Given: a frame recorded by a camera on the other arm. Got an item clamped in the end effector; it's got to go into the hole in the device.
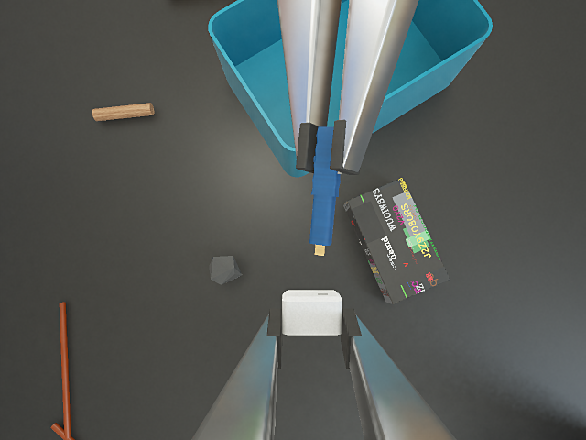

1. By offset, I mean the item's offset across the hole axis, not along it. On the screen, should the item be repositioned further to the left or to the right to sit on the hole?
It should be repositioned further to the right.
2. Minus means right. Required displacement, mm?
-2 mm
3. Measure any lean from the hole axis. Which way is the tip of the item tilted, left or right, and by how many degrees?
Left, 5 degrees
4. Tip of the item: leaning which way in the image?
Left
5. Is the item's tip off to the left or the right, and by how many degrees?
The left, 5°
